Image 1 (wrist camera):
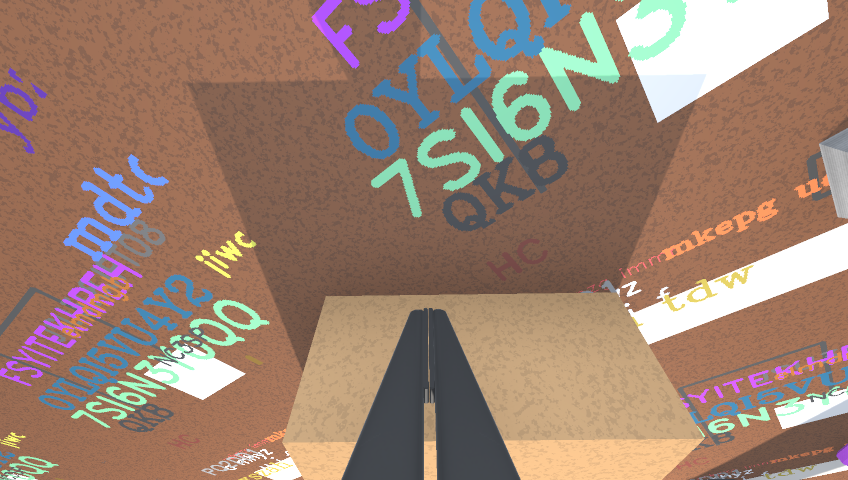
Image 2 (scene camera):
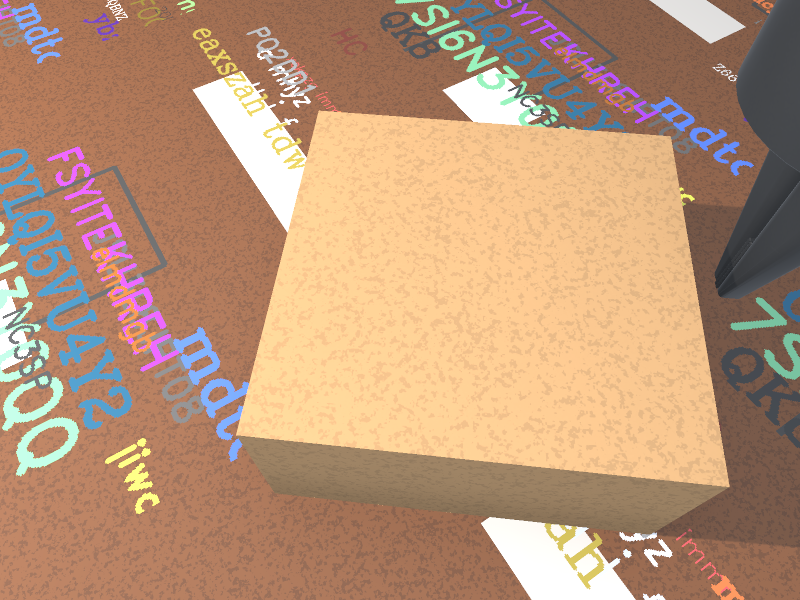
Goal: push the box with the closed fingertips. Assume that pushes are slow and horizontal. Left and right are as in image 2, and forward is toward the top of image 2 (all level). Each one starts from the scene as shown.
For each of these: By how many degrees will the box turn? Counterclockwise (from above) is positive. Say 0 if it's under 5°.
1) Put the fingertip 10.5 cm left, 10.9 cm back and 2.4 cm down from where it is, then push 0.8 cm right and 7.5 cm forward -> 0
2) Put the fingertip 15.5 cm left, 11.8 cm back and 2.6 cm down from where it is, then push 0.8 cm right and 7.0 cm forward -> -17
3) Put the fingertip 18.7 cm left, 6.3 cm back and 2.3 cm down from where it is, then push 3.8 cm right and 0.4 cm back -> 9
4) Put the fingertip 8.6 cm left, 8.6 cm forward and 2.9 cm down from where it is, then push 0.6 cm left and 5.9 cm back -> 0
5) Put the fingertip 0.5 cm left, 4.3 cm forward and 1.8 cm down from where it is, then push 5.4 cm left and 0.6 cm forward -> 17
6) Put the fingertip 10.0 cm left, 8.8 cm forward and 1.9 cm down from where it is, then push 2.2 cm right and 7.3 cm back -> -12
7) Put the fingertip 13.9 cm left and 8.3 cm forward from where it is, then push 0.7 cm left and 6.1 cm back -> 23
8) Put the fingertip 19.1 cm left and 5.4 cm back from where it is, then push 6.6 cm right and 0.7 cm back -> 18
